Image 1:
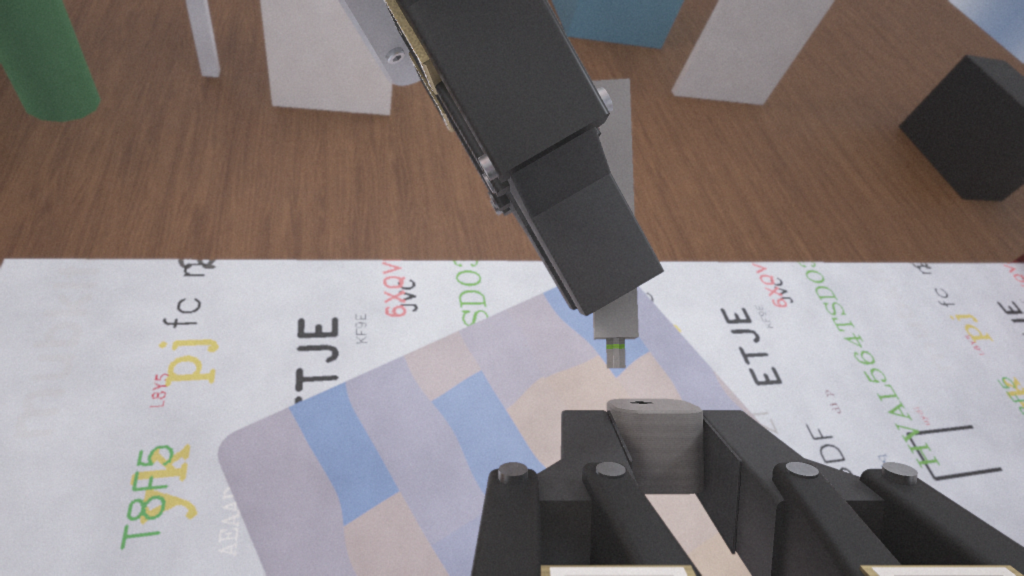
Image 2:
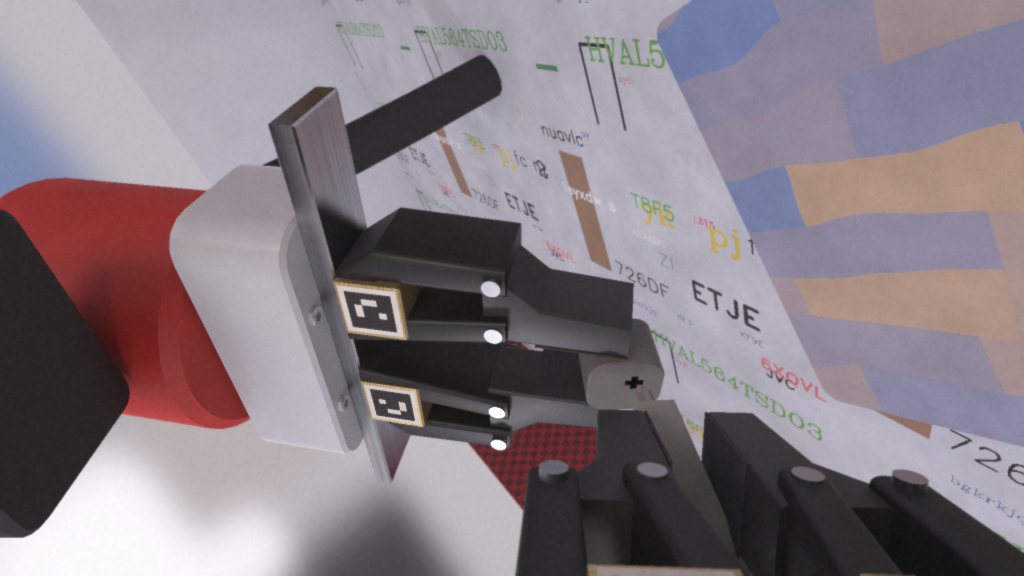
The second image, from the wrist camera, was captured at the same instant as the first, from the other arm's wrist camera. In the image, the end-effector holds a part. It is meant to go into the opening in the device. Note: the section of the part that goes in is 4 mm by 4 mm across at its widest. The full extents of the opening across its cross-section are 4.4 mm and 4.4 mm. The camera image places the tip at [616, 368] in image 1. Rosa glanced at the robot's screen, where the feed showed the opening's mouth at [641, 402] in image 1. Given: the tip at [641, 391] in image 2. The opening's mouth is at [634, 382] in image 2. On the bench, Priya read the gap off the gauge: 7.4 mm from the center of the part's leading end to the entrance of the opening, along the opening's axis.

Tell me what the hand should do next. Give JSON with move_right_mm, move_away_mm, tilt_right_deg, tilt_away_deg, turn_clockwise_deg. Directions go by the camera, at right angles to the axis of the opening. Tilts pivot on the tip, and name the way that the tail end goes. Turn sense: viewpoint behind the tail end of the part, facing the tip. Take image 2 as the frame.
{"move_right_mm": -1.2, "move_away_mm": 5.3, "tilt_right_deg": -5, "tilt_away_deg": -1, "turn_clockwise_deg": -6}
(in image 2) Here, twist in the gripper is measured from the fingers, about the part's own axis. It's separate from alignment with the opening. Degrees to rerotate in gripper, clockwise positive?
-6°
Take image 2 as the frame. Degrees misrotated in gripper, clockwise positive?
+6°
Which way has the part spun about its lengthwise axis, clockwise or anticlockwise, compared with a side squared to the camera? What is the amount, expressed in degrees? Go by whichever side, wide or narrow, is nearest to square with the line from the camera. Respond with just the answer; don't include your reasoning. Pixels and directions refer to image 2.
Clockwise, 27°
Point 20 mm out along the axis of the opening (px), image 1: [640, 310]
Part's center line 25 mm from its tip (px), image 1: [612, 255]
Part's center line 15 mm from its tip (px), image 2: [662, 445]
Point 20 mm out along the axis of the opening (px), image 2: [652, 450]
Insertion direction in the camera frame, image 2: [-0.04, -0.64, 0.77]
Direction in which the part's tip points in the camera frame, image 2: [-0.12, -0.63, 0.77]
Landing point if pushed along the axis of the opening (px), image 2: [635, 368]
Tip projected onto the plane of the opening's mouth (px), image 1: [616, 402]
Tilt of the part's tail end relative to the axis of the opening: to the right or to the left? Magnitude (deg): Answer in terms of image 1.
Left, 1°
